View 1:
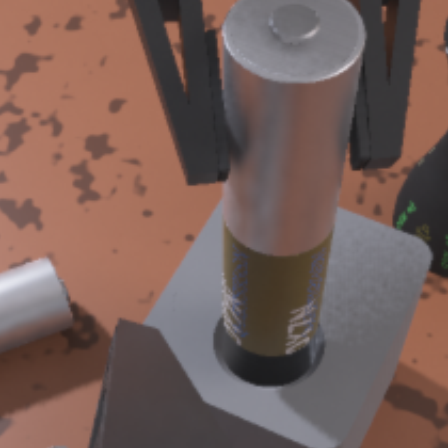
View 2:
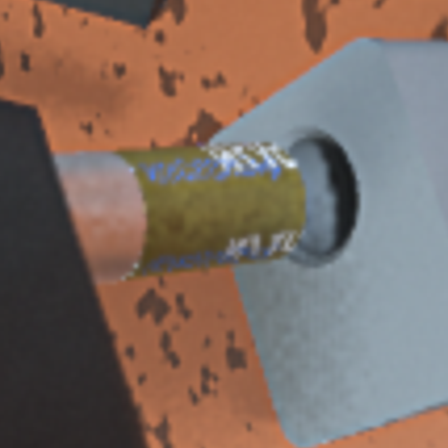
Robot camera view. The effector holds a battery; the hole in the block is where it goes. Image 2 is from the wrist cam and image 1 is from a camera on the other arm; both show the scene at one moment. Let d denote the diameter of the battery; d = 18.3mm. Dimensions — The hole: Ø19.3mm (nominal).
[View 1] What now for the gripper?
It's lined up and straight, so slide it straight in.

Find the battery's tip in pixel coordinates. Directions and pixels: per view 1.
(271, 316)

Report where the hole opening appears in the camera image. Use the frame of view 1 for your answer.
(268, 341)

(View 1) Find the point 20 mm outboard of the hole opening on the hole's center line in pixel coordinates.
(273, 281)

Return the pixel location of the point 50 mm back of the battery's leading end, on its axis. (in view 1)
(287, 117)

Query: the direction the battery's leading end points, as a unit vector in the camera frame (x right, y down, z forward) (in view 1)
[-0.01, 0.43, 0.90]

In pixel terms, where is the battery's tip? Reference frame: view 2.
(266, 201)

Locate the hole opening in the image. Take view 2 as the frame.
(307, 197)

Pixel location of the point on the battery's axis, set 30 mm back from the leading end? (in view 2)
(107, 216)

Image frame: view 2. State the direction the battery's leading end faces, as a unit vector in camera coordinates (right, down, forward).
[0.78, -0.04, 0.63]

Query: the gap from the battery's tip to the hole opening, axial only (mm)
9 mm

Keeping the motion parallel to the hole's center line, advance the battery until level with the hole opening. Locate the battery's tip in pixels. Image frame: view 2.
(307, 197)

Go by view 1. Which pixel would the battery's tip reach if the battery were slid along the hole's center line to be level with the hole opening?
(269, 341)
